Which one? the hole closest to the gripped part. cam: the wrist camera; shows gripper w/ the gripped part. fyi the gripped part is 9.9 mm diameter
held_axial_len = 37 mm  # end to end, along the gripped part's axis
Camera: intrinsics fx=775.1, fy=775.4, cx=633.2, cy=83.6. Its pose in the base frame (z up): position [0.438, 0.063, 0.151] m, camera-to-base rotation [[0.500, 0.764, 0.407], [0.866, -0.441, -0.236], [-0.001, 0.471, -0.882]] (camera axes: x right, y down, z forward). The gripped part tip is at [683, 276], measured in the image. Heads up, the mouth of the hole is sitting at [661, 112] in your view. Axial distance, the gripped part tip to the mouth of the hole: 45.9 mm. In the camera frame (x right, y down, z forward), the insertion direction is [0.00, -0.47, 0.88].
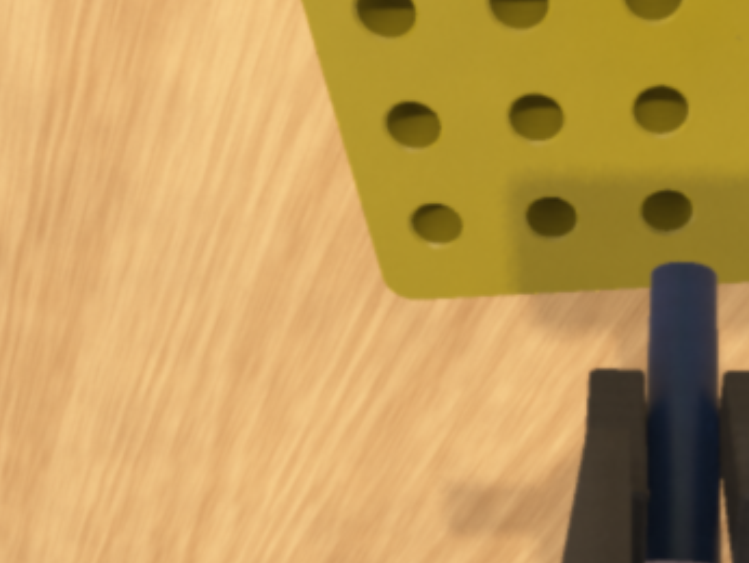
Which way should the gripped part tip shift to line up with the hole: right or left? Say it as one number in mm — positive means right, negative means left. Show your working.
Tip at [683, 276], hole at [661, 112]
Gap along the axis ≈ 45.9 mm
Pushed straight in, it lands at [671, 118]
Its miss has a component of 9.5 px right
Scale that way ≈ 4.98 px/mm
Offset = 9.5 / 4.98 = 1.9 mm
Answer: -1.9

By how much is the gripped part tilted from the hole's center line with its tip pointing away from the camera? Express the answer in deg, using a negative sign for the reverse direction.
-23

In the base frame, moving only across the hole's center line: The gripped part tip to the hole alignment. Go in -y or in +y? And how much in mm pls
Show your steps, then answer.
Move right ≈ -1.9 mm, along [0.43, 0.90, 0.00]
Move away from the camera ≈ -1.7 mm, along [0.90, -0.43, 0.00]
y: -1.9 × 0.9 + -1.7 × -0.43 = -1.0 mm
Answer: 1.0 mm -y

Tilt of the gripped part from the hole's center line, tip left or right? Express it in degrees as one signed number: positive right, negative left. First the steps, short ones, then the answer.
Tip at [683, 276]
30 mm back along its center line: [681, 501]
If it were straight, that would be at [698, 456]
The difference has a component of 20.8 px left
At about 8.35 px/mm, that's 20.8 / 8.35 = 2.5 mm
Its back end leans asin(2.5 / 30) = 5° that way, so its tip points right
Answer: 5

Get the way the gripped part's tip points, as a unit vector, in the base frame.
[-0.32, 0.24, -0.92]

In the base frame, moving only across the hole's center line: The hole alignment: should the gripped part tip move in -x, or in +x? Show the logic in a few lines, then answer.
Move right ≈ -1.9 mm, along [0.43, 0.90, 0.00]
Move away from the camera ≈ -1.7 mm, along [0.90, -0.43, 0.00]
x: -1.9 × 0.43 + -1.7 × 0.9 = -2.3 mm
Answer: -x

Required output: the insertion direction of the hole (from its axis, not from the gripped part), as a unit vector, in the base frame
[0.00, 0.00, -1.00]

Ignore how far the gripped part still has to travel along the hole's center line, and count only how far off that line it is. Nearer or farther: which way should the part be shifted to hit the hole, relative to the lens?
Nearer

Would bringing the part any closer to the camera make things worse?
No
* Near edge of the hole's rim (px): [659, 87]
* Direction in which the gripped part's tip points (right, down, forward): [0.05, -0.78, 0.62]
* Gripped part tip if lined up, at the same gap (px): [670, 268]
